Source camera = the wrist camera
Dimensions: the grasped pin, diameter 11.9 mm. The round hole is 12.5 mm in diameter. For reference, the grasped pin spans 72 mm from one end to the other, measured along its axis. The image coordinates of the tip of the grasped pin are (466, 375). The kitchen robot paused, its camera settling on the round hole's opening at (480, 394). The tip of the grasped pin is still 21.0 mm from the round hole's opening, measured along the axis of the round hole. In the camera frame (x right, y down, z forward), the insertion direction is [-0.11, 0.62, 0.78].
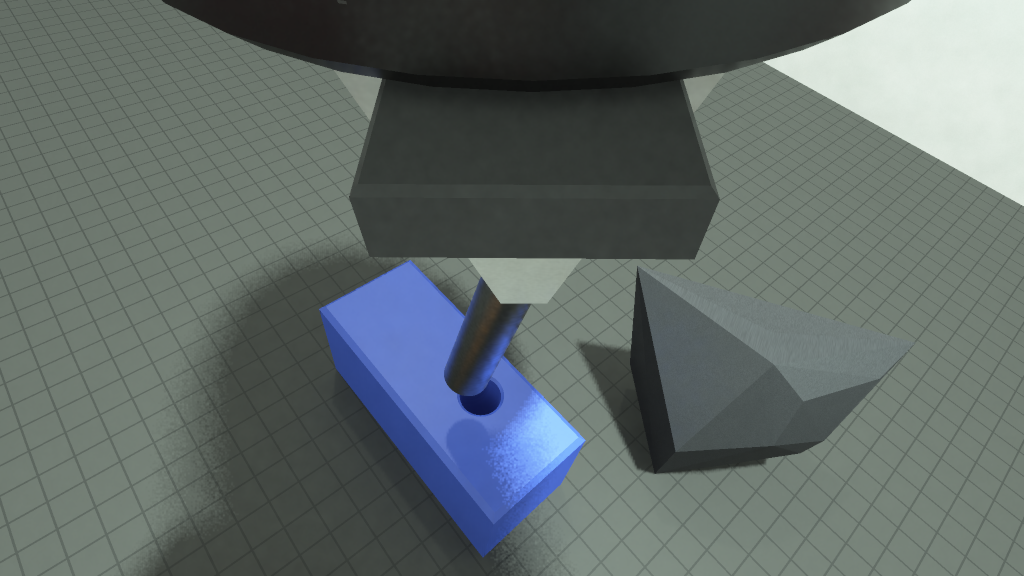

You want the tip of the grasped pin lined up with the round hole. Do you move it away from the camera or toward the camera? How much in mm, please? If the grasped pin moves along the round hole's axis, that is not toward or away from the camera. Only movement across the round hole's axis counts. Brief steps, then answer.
Bottom at (466, 375), round hole at (480, 394)
Gap along the axis ≈ 21.0 mm
Pushed straight in, it lands at (462, 410)
Its miss has a component of 17.8 px toward the camera
Scale that way ≈ 3.1 px/mm
Offset = 17.8 / 3.1 = 5.7 mm
So: Away, 5.7 mm
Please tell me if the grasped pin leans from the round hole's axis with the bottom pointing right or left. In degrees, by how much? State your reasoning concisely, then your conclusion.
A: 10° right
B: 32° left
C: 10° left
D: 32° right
Bottom at (466, 375)
30 mm back along its center line: (496, 311)
If it were straight, that would be at (473, 307)
The difference has a component of 23.6 px right
At about 4.58 px/mm, that's 23.6 / 4.58 = 5.2 mm
Its top leans asin(5.2 / 30) = 10° that way, so its bottom points left
So: C
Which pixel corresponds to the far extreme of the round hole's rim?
(482, 376)
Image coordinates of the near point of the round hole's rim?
(478, 413)
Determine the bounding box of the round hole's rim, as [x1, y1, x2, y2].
[459, 376, 501, 414]
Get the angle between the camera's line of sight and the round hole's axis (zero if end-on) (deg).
27°
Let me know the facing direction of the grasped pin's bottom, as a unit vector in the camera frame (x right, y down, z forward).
[-0.28, 0.59, 0.76]
